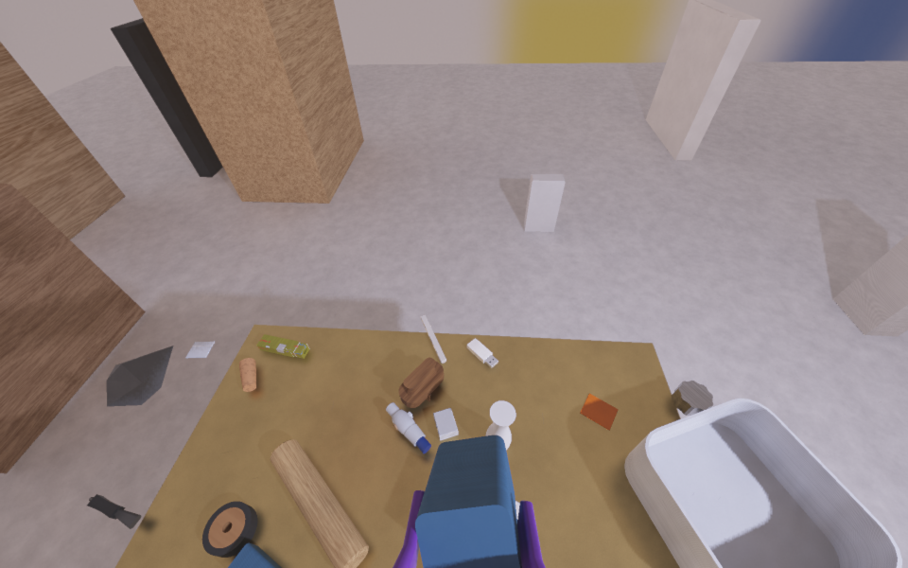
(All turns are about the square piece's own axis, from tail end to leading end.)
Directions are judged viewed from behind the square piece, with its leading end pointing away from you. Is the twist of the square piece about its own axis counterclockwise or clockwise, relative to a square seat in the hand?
Counterclockwise
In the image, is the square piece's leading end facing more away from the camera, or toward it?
Away
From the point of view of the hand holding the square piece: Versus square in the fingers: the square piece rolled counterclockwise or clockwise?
Counterclockwise
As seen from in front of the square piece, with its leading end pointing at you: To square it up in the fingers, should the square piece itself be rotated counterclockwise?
Yes
